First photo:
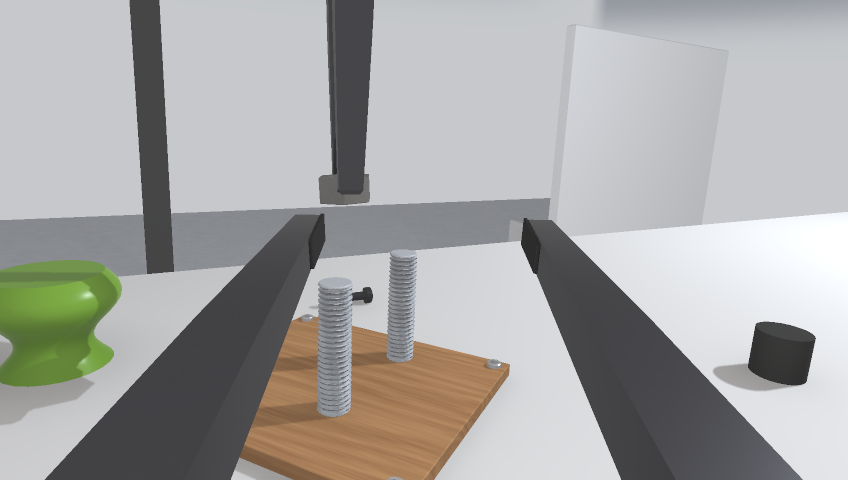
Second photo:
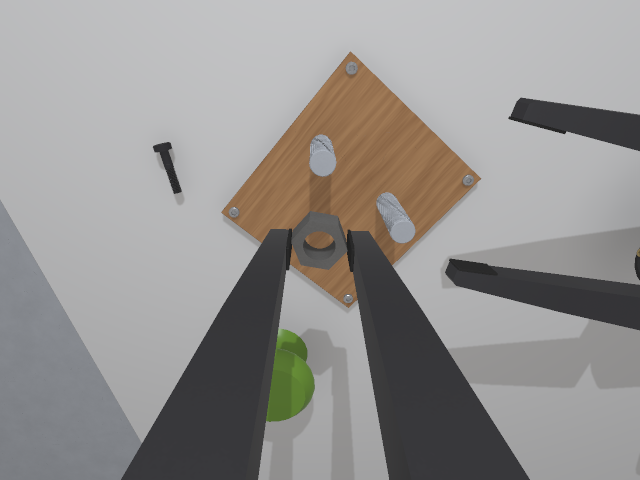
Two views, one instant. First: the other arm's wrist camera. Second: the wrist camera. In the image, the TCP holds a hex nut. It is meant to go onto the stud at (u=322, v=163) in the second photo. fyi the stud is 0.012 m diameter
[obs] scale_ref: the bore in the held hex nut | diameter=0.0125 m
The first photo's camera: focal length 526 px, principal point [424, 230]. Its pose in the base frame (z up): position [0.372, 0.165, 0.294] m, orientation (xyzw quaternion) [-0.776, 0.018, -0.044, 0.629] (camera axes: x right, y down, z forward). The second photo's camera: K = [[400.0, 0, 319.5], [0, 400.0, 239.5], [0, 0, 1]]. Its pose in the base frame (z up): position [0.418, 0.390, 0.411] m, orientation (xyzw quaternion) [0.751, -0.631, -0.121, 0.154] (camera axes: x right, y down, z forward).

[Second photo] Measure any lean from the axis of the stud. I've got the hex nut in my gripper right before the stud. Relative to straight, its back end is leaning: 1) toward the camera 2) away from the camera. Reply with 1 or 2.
2
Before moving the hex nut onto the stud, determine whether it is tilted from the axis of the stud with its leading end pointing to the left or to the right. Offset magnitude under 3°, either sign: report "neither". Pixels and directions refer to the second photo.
neither
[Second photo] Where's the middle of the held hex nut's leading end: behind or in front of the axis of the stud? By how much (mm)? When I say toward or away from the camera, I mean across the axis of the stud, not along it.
behind, 24 mm
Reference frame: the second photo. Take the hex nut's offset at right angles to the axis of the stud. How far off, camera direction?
24 mm too far from the camera.
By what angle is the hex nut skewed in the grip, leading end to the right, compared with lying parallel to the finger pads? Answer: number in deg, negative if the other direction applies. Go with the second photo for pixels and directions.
1
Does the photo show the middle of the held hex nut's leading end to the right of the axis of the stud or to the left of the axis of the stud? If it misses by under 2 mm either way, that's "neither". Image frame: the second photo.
left
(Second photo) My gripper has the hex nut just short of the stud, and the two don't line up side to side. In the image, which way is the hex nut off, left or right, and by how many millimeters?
Left, 3 mm
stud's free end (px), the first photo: [403, 252]
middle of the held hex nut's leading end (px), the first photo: [345, 201]
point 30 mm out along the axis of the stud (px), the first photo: [406, 181]
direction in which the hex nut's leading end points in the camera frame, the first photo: [0.02, 0.98, 0.20]
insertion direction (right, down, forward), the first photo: [-0.05, 0.98, 0.21]
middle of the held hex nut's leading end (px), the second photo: [319, 234]
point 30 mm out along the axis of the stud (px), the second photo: [324, 180]
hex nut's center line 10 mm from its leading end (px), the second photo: [319, 245]
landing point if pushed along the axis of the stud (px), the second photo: [319, 217]
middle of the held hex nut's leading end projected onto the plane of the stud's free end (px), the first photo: [344, 252]
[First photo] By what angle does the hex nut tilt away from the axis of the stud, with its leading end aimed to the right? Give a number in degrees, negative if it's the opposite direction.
4
